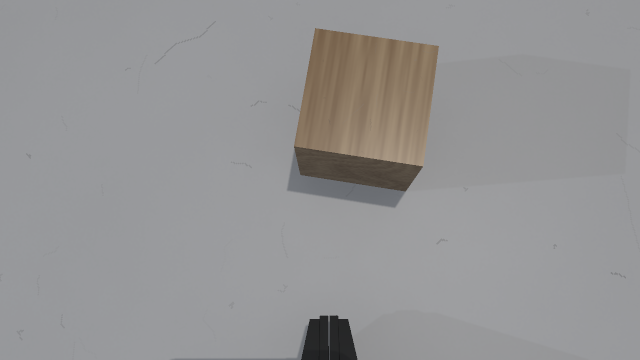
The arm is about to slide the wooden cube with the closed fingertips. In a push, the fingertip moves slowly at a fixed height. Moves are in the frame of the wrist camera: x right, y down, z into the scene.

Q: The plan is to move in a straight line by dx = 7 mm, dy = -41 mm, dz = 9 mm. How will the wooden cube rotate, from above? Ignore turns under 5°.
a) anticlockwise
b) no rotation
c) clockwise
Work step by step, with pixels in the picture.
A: The push goes from (329, 337) to (355, 164).
In the picture, it goes mostly up.
The center of mass is at (363, 115). Projected to the push's height, it's at (361, 126).
The push's line passes through the center of mass.
Pushing up, through the center of mass, slides it with almost no turn.
Answer: b

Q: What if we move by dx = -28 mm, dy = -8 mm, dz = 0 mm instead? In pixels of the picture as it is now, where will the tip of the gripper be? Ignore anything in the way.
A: (210, 304)

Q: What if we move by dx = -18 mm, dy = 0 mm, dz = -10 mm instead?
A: (247, 350)
